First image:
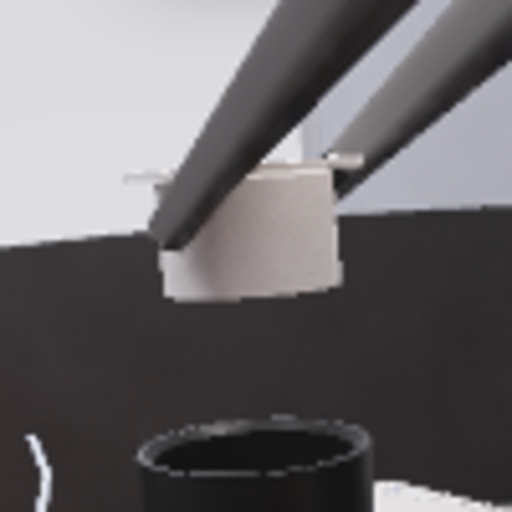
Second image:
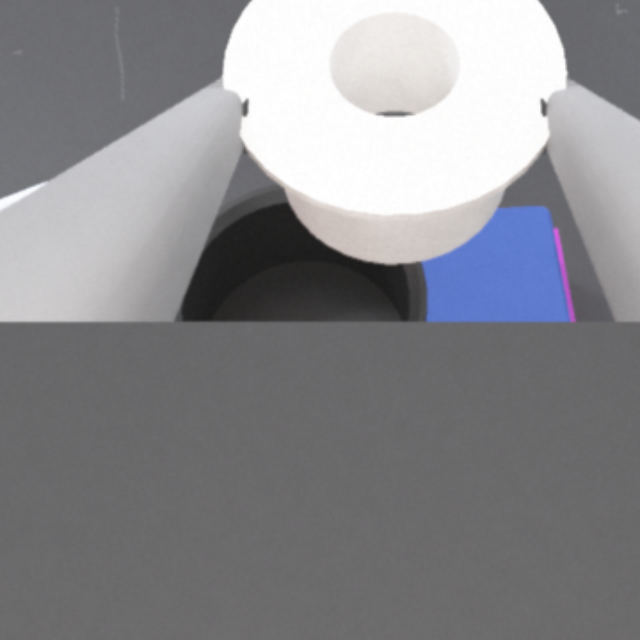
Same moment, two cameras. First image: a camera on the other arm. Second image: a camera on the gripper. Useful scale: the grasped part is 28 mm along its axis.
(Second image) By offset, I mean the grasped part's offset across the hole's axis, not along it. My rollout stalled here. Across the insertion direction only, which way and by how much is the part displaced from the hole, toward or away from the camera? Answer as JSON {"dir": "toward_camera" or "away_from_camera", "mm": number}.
{"dir": "away_from_camera", "mm": 9}

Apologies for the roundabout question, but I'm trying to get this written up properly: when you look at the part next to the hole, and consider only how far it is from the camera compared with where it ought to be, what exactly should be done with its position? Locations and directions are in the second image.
Move it closer to the camera

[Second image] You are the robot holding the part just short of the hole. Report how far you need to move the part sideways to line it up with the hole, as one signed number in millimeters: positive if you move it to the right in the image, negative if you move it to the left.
-20 mm

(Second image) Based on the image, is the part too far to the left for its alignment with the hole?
No
